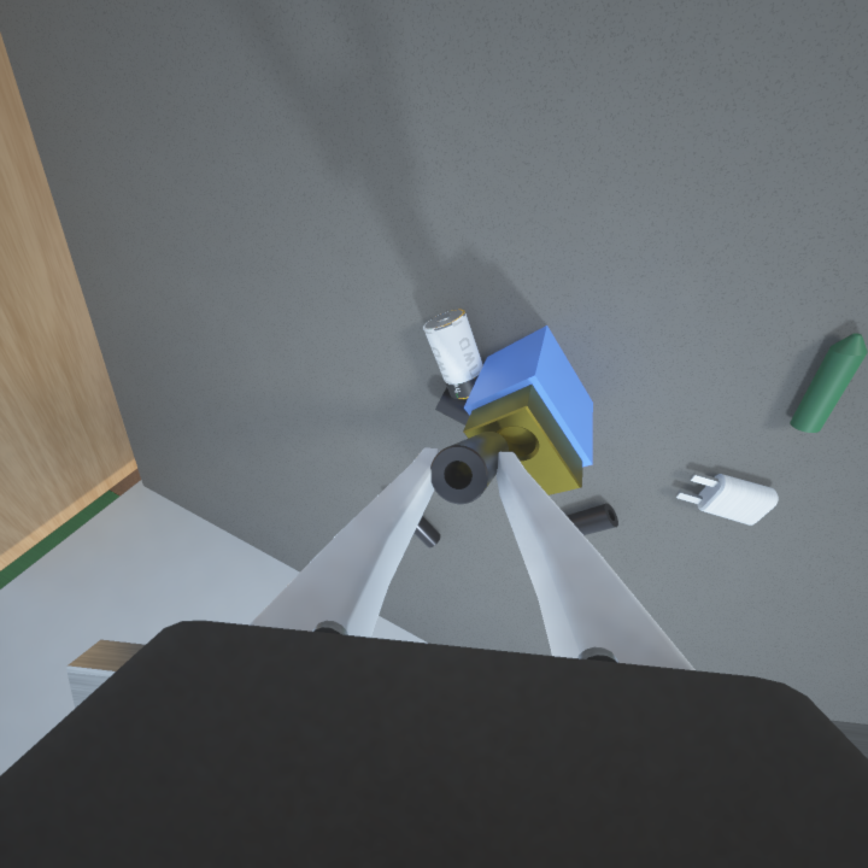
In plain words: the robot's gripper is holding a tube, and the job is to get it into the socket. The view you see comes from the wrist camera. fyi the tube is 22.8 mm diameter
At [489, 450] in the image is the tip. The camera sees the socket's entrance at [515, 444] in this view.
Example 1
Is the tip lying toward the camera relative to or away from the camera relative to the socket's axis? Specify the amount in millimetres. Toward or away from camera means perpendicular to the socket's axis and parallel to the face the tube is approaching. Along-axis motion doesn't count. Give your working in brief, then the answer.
Tip at [489, 450], socket at [515, 444]
Gap along the axis ≈ 7.8 mm
Pushed straight in, it lands at [492, 442]
Its miss has a component of 4.6 px away from the camera
Scale that way ≈ 1.25 px/mm
Offset = 4.6 / 1.25 = 3.7 mm
=> Away, 3.7 mm

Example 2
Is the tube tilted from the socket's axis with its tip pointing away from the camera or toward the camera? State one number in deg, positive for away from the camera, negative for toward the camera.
34

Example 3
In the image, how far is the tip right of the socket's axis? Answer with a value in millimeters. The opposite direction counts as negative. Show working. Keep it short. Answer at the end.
Tip at [489, 450], socket at [515, 444]
Gap along the axis ≈ 7.8 mm
Pushed straight in, it lands at [492, 442]
Its miss has a component of 23.4 px left
Scale that way ≈ 1.7 px/mm
Offset = 23.4 / 1.7 = 13.8 mm
=> -13.8

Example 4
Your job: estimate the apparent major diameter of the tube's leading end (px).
39 px

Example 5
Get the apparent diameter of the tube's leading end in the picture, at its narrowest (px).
38 px

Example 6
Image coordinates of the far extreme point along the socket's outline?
[511, 457]

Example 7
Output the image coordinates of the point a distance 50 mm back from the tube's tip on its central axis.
[473, 462]

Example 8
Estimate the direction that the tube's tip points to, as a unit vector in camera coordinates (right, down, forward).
[0.29, -0.05, 0.96]

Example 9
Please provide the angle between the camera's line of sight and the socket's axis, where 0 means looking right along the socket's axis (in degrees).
41°

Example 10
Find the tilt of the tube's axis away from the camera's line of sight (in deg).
11°
